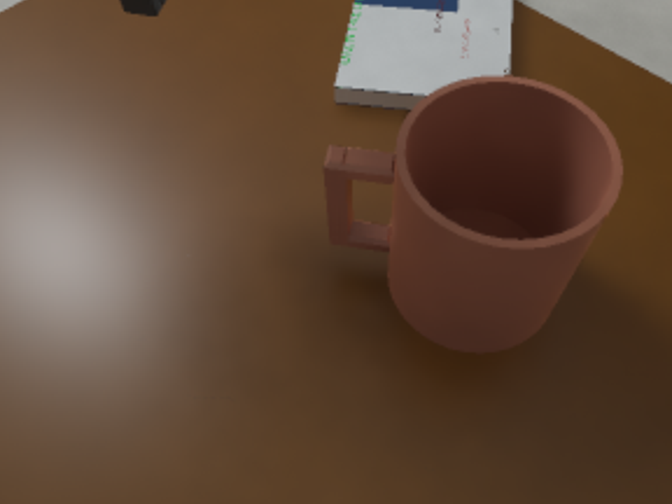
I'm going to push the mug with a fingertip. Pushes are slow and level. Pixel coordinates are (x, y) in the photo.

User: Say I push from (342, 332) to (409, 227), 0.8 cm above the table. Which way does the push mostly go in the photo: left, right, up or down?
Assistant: up

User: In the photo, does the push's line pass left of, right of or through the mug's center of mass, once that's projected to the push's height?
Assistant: Left of it

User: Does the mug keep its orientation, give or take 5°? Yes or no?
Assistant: No
